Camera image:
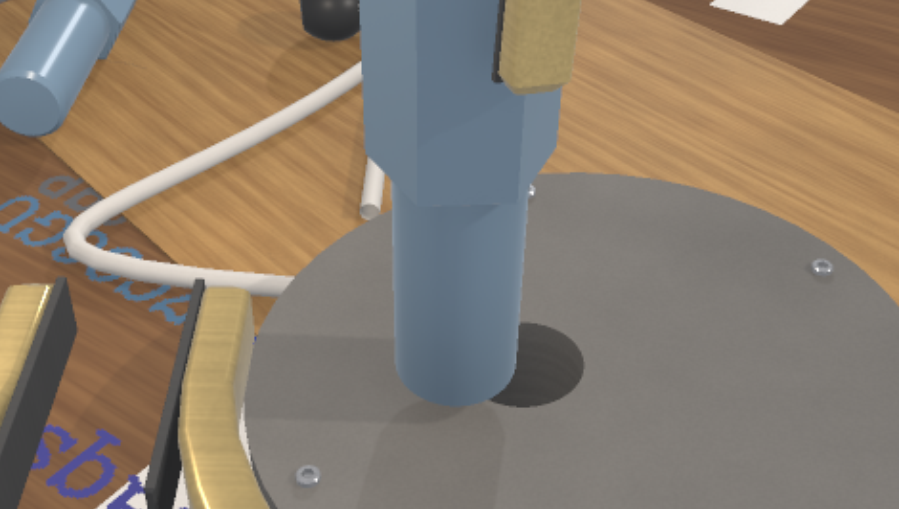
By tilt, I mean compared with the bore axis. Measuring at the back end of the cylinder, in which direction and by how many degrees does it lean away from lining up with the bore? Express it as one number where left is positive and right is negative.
-2°
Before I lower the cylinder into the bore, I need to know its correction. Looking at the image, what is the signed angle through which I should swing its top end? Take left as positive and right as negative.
2°
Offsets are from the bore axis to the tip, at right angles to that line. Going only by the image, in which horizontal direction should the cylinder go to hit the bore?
Rightward
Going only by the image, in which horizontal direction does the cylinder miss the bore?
Leftward
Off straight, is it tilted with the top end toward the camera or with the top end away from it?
Top toward
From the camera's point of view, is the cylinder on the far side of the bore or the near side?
The near side
